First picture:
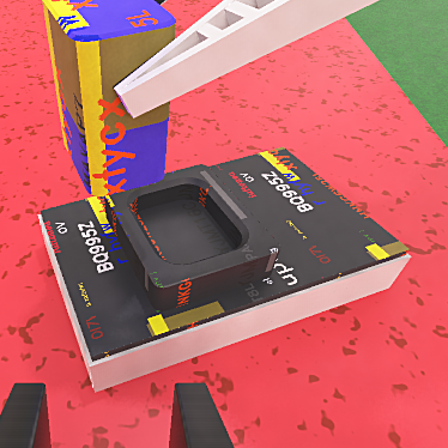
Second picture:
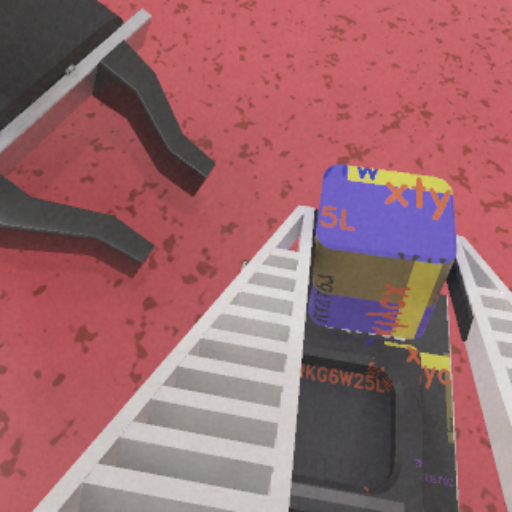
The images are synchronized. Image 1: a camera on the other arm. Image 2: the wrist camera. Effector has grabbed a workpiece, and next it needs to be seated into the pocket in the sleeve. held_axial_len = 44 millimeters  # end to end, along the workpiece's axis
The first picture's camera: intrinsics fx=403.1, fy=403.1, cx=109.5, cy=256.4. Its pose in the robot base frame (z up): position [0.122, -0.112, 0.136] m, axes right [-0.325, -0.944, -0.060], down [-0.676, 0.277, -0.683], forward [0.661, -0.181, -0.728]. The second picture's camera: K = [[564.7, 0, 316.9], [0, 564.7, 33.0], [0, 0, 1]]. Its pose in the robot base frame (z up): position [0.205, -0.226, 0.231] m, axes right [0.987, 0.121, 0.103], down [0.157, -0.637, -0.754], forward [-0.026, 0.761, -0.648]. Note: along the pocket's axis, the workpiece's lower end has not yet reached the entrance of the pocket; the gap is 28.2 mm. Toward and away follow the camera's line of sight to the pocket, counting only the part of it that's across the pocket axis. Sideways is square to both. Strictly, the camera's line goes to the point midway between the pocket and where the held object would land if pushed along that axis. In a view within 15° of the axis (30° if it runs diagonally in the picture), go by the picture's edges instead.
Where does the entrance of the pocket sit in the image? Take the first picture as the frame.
[184, 216]
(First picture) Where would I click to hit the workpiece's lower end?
[111, 158]
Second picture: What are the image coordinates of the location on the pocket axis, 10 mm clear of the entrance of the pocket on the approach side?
[333, 402]
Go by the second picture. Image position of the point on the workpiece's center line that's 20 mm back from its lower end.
[375, 257]
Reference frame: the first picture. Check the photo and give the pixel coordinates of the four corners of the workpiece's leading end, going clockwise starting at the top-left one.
[63, 139], [127, 125], [166, 180], [92, 199]
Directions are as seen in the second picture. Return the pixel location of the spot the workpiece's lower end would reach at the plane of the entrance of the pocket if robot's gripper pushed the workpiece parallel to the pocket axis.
[354, 329]
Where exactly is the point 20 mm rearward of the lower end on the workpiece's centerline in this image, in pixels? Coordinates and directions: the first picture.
[108, 99]
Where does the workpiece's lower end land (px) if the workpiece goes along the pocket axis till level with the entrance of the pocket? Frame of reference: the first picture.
[116, 224]
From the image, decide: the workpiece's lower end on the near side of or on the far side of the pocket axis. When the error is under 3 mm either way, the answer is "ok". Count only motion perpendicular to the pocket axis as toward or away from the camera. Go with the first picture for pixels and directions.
near side
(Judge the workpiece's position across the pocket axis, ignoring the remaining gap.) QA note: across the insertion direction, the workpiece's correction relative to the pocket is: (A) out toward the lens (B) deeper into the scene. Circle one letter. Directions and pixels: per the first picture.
B
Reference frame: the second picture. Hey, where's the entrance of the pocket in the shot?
[329, 413]
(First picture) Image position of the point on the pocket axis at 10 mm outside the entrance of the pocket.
[186, 194]
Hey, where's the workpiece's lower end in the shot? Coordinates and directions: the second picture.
[368, 290]
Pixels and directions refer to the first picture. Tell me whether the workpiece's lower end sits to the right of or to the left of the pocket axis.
left
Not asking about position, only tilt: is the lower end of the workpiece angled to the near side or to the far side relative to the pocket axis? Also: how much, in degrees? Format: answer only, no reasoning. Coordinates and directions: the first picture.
3° to the far side
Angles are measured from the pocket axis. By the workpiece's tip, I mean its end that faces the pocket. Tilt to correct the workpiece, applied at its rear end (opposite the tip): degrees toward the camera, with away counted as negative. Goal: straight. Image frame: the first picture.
-3°
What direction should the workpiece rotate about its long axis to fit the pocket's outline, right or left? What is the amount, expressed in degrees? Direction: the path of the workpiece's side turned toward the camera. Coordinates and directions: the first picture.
0°
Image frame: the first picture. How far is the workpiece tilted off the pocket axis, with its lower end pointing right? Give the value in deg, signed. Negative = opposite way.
-1
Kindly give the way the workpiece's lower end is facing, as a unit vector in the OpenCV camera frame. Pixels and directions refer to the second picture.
[-0.05, 0.76, 0.65]
